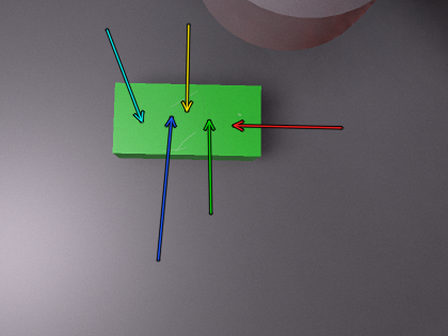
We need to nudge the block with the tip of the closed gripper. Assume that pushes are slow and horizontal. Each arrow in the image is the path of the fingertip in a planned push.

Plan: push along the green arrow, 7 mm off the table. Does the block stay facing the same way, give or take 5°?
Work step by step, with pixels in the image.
The push goes from (210, 213) to (209, 120).
In the image, it goes mostly up.
The center of mass is at (187, 123).
The push's line passes right of the center of mass.
Pushing up, right of the center of mass, turns it counterclockwise.
Answer: No.
